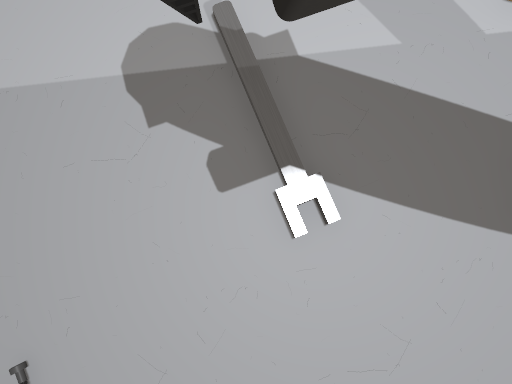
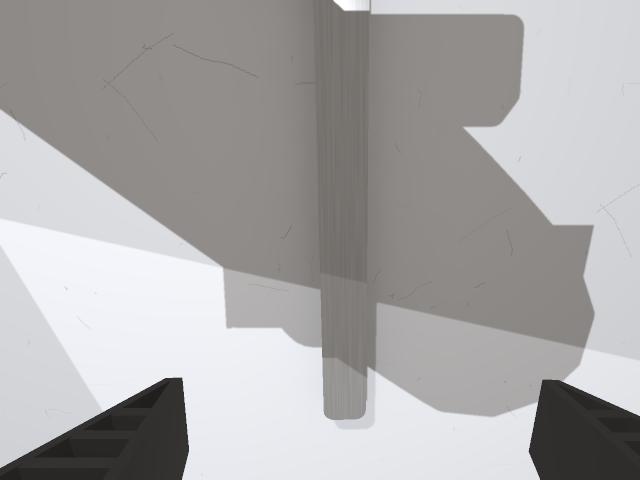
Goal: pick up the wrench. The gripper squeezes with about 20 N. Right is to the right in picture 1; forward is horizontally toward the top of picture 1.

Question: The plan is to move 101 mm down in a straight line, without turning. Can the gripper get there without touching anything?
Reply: Yes.
